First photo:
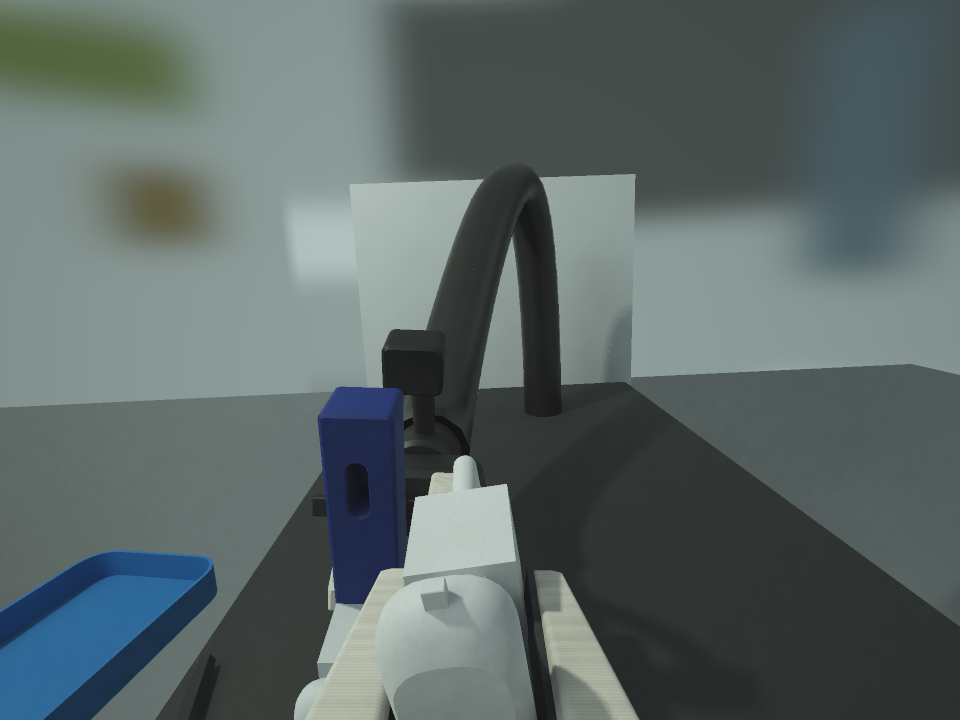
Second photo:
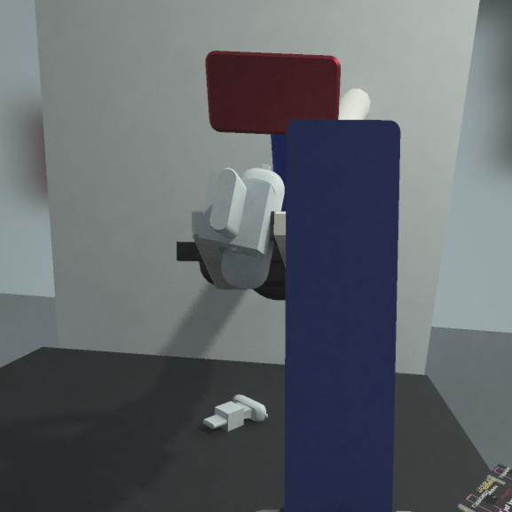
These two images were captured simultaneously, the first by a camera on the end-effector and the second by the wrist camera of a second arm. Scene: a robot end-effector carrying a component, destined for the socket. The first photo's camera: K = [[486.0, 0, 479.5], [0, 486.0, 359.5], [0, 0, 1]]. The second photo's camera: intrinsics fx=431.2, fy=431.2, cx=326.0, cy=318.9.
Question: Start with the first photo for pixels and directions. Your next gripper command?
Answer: Turn the component 11.2 deg clockwise, as seen from its back end. Shift the component 27 mm left and 23 mm farther from the camera. Then guide it straight in.

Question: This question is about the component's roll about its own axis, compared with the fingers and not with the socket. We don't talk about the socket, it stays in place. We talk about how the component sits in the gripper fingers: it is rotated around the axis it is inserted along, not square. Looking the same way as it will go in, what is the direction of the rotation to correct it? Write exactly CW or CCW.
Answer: CW

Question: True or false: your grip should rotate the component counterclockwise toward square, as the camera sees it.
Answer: False

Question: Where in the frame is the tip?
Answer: [469, 485]

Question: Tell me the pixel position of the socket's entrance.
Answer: [357, 491]

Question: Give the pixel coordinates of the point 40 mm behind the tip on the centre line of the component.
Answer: [469, 652]

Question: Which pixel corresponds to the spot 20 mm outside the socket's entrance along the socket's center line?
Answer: [338, 544]

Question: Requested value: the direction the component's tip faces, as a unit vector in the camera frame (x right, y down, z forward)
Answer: [-0.02, -0.38, 0.92]

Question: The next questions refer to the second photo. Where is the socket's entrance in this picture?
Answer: [342, 263]

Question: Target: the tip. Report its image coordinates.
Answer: [223, 199]

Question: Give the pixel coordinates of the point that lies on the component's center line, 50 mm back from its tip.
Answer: [253, 229]

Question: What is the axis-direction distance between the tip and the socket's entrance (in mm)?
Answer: 19 mm

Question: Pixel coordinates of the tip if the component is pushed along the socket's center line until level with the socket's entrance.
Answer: [200, 180]

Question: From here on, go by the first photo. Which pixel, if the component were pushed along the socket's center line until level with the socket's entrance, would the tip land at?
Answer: [470, 439]

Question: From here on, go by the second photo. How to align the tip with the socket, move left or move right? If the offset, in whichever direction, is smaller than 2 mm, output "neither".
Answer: Right

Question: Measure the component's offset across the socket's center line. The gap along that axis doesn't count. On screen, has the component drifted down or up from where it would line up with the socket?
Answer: Up

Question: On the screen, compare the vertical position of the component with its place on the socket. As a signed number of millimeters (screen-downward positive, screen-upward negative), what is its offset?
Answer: -18 mm
